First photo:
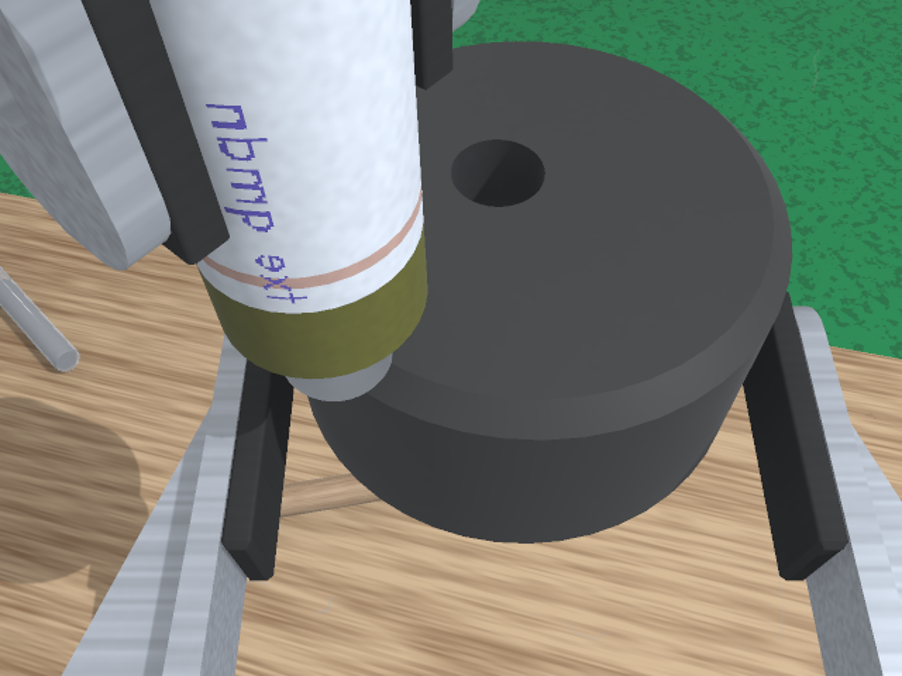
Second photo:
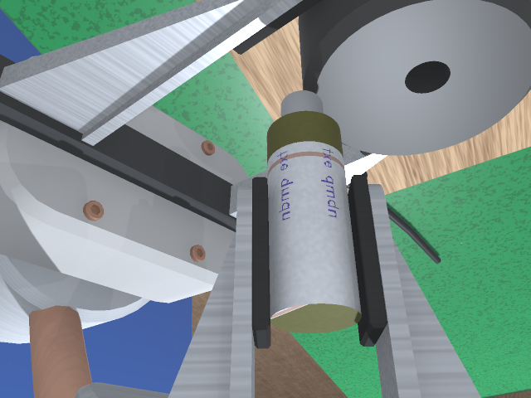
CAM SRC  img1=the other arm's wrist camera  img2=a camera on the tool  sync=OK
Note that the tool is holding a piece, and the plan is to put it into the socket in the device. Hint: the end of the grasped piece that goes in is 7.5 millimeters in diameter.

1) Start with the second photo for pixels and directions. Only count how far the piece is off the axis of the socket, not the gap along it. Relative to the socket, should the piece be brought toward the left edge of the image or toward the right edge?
It should be brought toward the right edge.
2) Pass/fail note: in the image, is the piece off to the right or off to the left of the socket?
Off to the left
